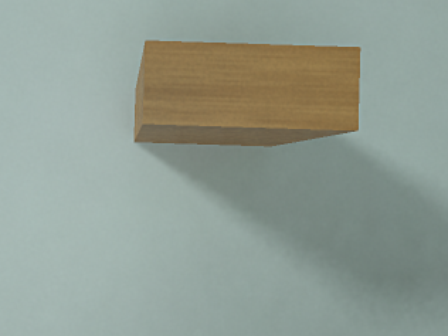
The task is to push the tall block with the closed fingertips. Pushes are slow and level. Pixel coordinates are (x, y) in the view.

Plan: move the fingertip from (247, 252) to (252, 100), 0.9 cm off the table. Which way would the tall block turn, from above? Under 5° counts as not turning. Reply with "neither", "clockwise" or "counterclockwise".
counterclockwise

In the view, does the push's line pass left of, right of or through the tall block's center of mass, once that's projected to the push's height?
Right of it

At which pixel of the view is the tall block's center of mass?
(222, 105)

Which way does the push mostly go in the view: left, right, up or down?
up
